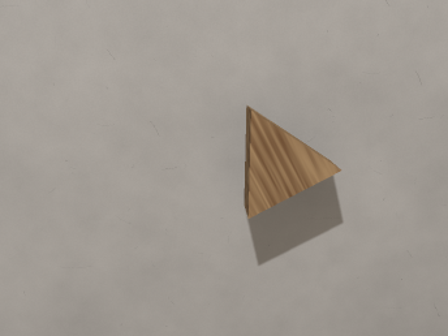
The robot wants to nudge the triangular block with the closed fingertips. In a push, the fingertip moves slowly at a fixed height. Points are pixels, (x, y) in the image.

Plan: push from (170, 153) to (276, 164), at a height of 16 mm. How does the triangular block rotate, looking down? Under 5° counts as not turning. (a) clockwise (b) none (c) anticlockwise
b

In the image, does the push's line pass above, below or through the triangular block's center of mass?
Through it

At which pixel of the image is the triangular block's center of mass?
(277, 162)
